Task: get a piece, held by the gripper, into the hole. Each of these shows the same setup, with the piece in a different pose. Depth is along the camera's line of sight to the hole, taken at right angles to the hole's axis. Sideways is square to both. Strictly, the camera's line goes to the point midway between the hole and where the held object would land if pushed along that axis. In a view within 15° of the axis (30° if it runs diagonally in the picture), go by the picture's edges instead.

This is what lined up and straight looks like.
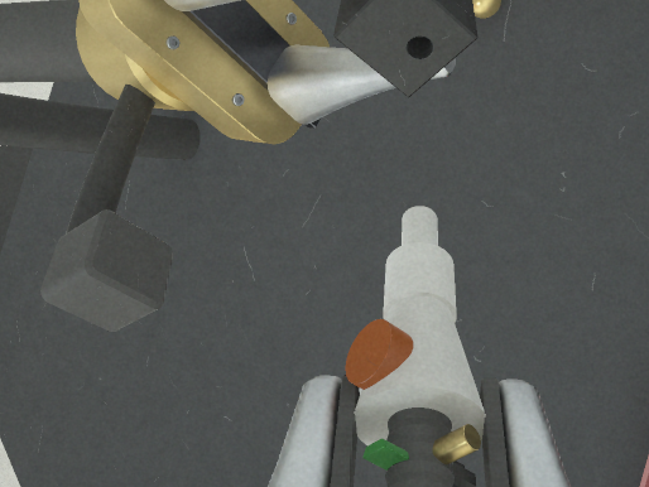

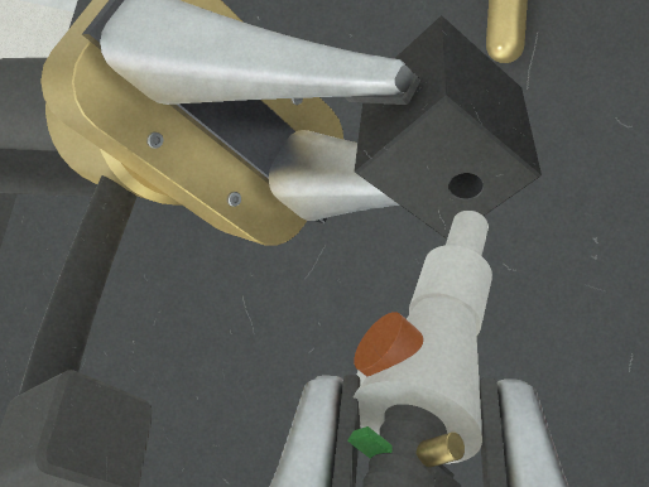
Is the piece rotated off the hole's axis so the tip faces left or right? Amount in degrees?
right, 14 degrees
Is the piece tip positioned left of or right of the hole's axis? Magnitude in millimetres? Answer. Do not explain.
right, 0.4 mm

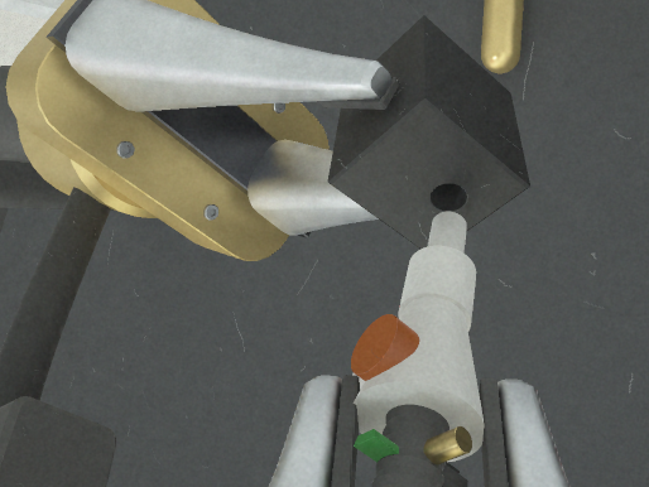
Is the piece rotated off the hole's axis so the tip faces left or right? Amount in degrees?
right, 8 degrees
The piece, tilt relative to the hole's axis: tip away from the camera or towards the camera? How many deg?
away, 1 degree

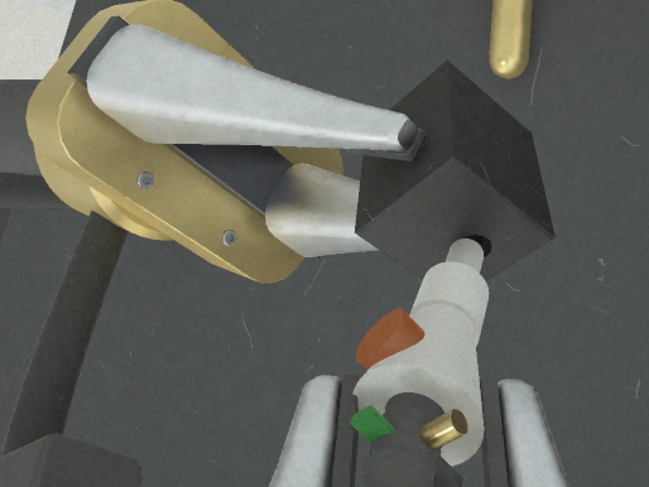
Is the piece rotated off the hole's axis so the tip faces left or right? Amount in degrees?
right, 12 degrees
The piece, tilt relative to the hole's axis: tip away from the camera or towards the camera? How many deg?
away, 14 degrees
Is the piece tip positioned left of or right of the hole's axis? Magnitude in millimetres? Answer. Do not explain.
left, 1.4 mm

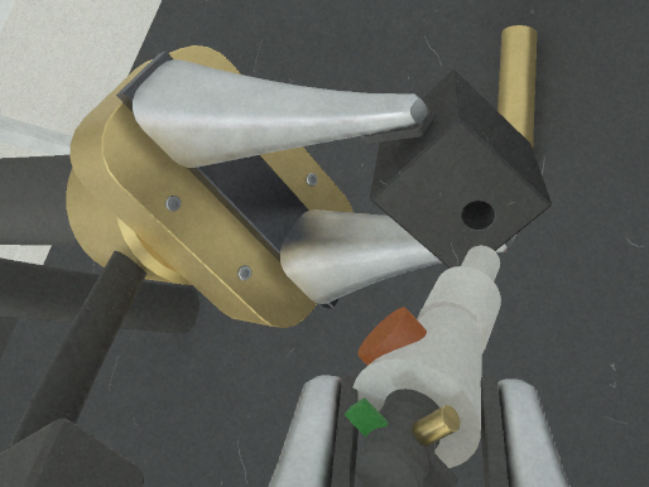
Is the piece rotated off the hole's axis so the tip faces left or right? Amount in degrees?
right, 17 degrees
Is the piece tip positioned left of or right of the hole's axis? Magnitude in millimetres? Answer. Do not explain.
left, 0.2 mm

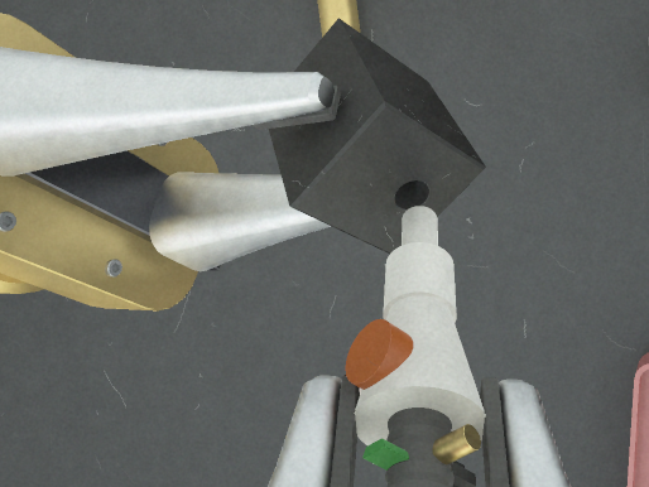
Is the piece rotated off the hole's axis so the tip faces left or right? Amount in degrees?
right, 18 degrees

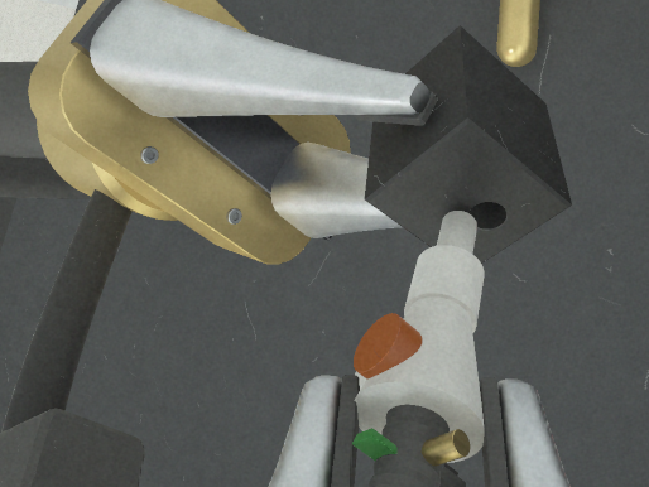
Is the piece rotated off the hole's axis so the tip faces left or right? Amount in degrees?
right, 10 degrees
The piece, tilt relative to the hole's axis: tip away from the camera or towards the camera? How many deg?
away, 2 degrees
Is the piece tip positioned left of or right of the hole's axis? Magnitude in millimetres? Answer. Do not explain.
left, 5.3 mm

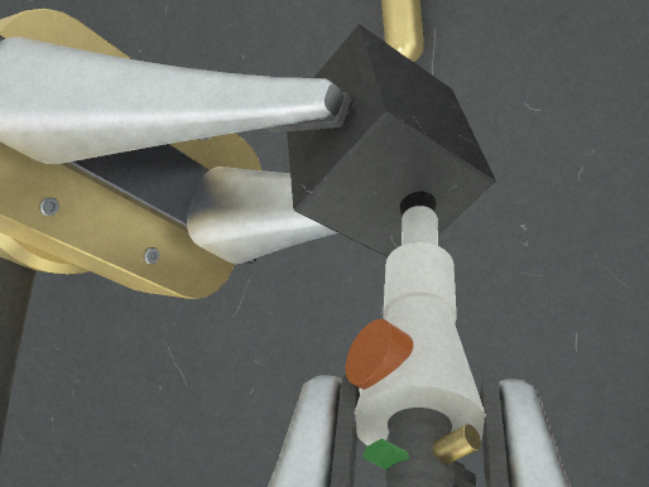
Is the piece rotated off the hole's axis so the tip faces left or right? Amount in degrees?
right, 12 degrees
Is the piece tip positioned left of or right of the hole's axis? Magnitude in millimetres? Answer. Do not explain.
left, 0.4 mm
